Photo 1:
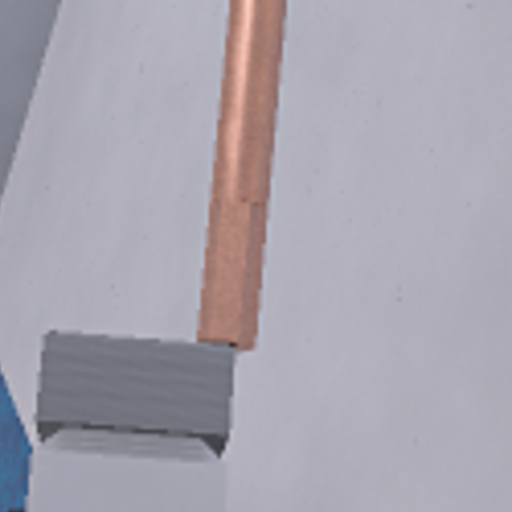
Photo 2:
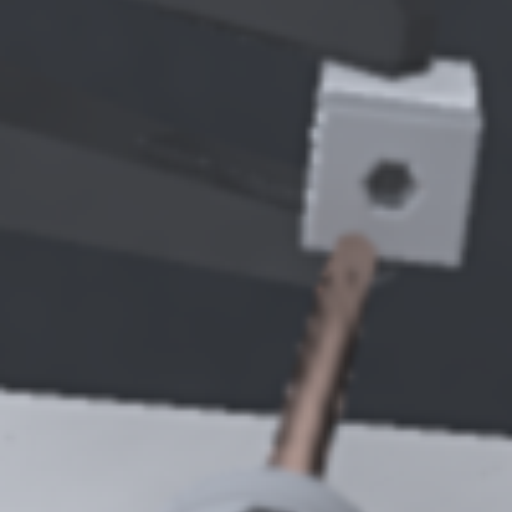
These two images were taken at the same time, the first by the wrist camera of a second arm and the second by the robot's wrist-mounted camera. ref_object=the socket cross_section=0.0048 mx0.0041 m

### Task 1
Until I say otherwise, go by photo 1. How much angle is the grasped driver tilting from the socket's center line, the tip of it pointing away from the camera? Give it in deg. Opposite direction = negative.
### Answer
4.4
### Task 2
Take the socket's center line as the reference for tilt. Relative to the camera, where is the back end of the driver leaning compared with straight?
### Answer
Toward the camera
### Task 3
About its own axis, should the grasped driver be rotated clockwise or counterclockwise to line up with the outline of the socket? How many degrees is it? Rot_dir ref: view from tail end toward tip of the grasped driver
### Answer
clockwise, 19.6°
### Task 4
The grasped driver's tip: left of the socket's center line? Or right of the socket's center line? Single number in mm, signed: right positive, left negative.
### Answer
6.1
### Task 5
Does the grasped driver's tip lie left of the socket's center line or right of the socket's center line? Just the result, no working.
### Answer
right
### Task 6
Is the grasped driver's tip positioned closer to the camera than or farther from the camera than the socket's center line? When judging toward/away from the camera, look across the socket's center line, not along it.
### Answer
closer
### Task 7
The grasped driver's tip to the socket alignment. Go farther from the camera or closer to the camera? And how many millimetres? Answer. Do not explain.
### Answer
farther, 2.2 mm
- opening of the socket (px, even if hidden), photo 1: (138, 357)
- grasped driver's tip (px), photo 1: (225, 348)
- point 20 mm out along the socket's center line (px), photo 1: (160, 88)
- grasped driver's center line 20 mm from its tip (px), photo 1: (251, 70)
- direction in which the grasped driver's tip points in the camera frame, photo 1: [-0.10, 0.96, -0.27]
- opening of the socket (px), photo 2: (391, 187)
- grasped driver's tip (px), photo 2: (354, 252)
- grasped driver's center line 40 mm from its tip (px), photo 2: (303, 440)
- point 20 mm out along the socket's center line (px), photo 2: (393, 262)
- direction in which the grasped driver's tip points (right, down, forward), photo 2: [0.11, -0.29, 0.95]
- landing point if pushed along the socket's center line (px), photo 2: (354, 250)
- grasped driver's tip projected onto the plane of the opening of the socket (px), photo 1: (225, 357)
